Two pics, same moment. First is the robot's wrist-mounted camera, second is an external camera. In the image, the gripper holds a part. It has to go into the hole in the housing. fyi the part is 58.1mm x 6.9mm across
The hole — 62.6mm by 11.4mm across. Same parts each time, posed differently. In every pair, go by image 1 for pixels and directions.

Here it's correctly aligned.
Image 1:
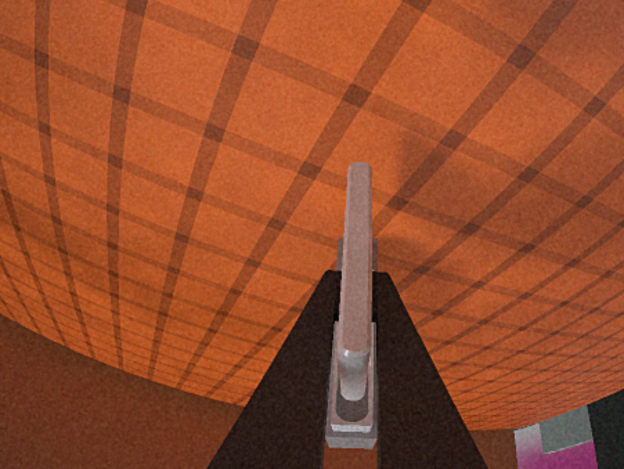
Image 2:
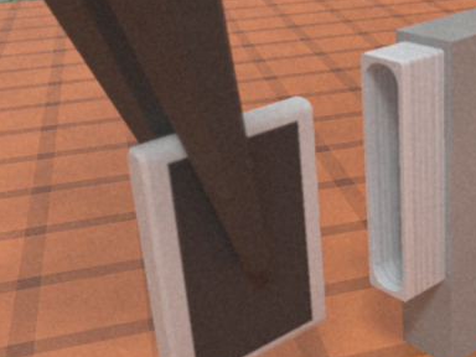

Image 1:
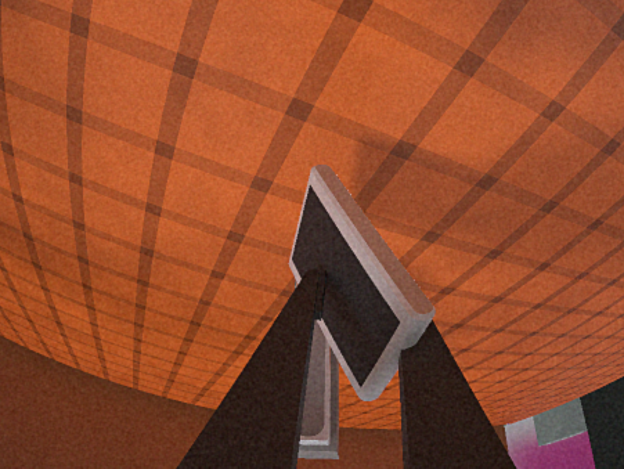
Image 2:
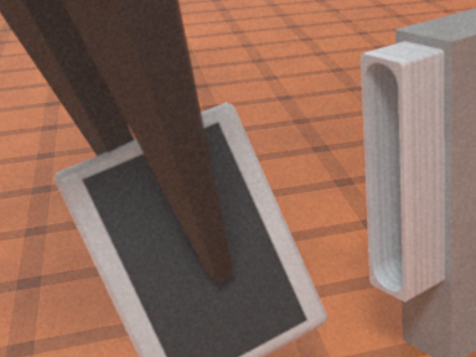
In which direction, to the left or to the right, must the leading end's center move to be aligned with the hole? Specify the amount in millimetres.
8.1 mm left
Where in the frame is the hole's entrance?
(309, 355)
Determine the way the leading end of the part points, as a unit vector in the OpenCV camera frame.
[-0.25, 0.86, 0.44]

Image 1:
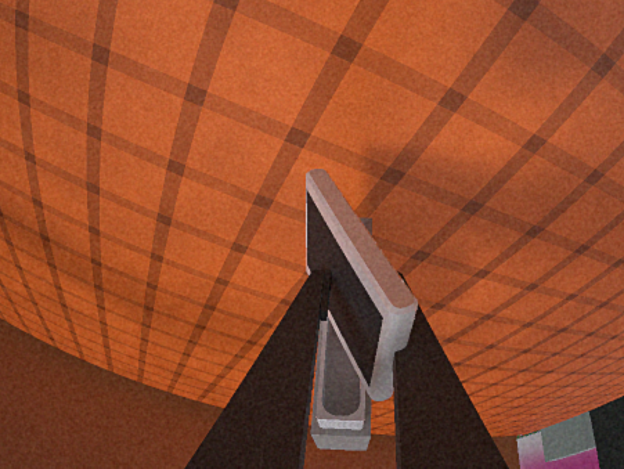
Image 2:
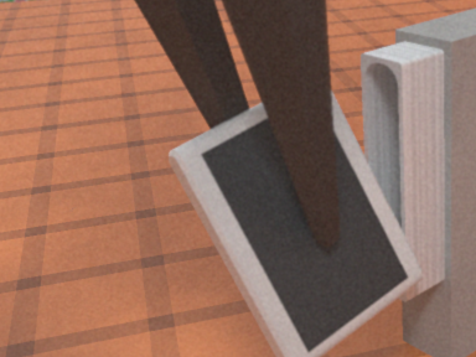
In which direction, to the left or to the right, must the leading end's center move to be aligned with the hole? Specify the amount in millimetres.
0.3 mm right
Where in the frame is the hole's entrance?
(344, 325)
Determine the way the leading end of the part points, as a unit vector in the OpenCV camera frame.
[-0.06, 0.89, 0.45]

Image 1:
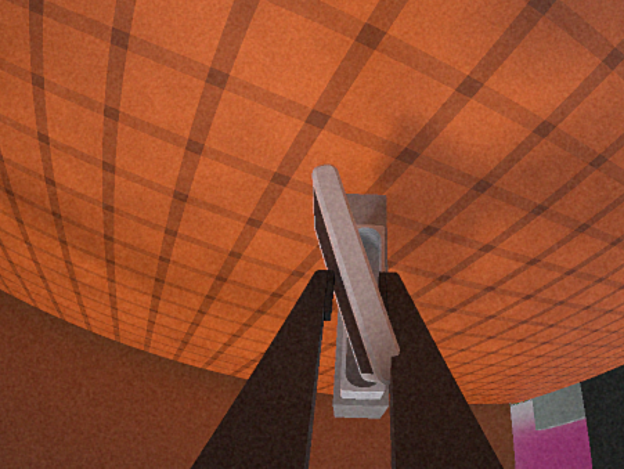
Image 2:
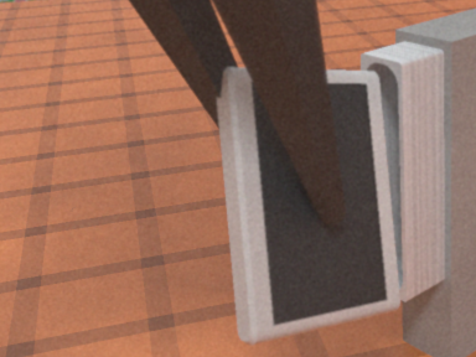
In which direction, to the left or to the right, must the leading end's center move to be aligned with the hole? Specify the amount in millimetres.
6.4 mm right
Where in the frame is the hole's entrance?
(365, 300)
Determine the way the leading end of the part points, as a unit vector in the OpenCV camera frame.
[-0.07, 0.54, 0.84]

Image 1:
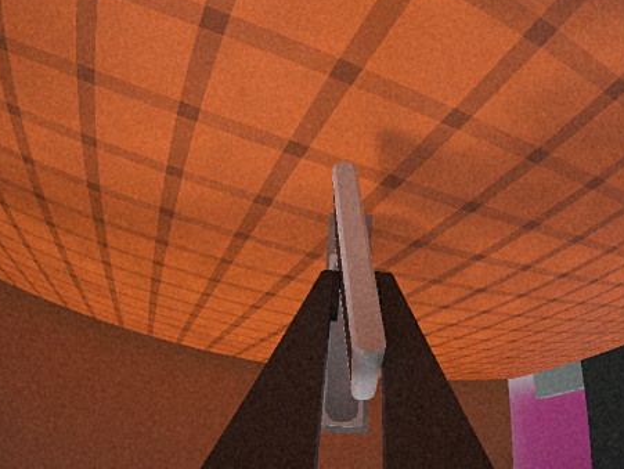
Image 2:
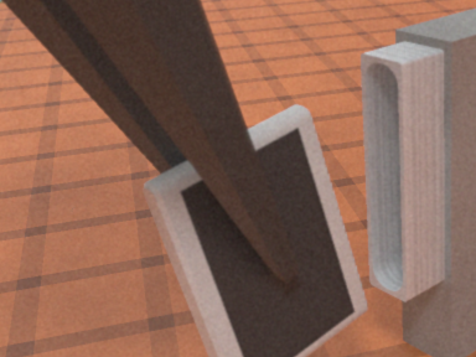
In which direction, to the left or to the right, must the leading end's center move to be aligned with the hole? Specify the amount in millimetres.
2.8 mm left
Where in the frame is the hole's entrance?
(344, 336)
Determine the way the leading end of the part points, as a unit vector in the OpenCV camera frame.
[-0.01, 0.77, 0.64]

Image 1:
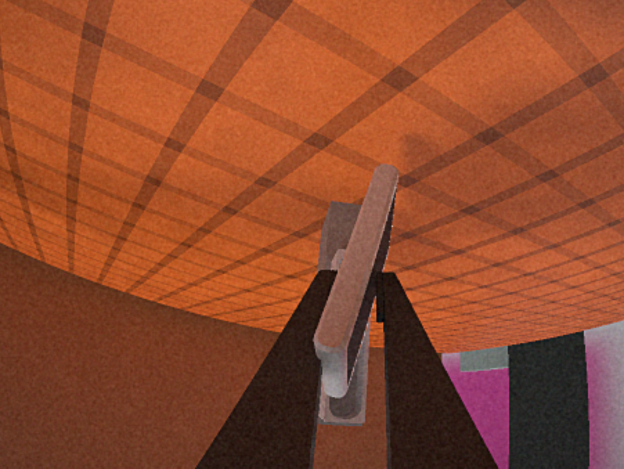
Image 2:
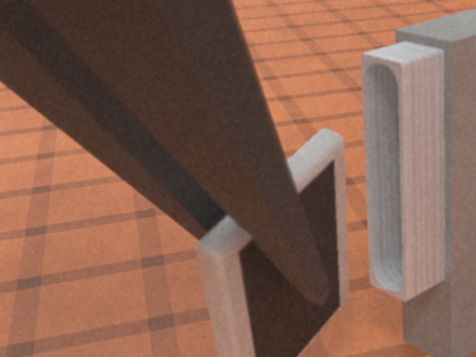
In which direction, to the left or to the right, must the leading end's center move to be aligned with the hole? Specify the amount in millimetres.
0.0 mm
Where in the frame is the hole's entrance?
(350, 334)
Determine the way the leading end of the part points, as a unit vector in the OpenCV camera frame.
[-0.01, 0.77, 0.64]
